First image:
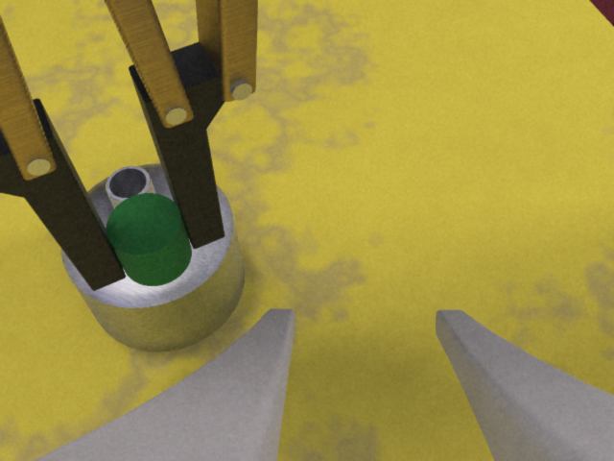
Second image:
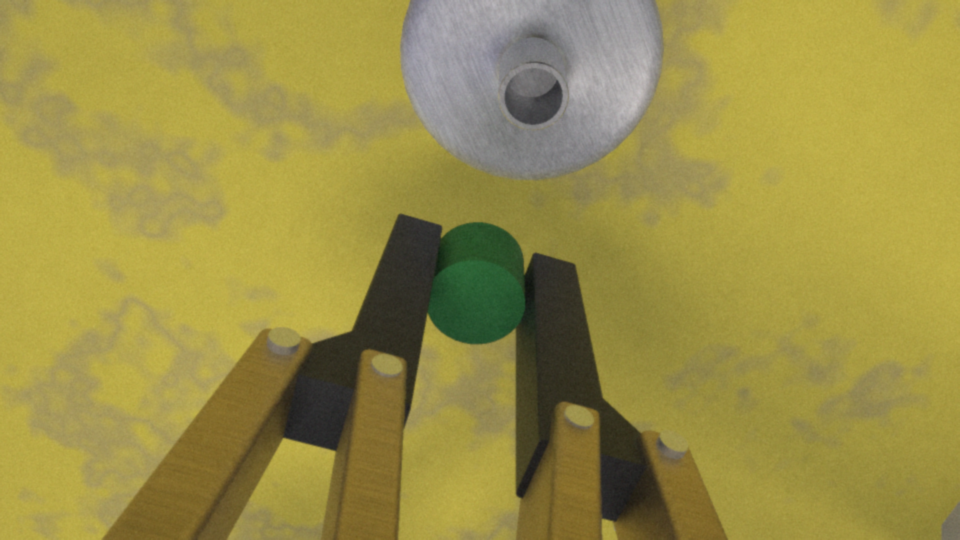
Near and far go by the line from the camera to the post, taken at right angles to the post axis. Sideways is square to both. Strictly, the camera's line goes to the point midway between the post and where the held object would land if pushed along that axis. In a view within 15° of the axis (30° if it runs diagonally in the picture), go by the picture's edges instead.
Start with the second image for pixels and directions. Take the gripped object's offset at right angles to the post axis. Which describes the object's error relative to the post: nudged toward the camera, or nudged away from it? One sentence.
It's nudged away from the camera.
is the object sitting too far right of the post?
no
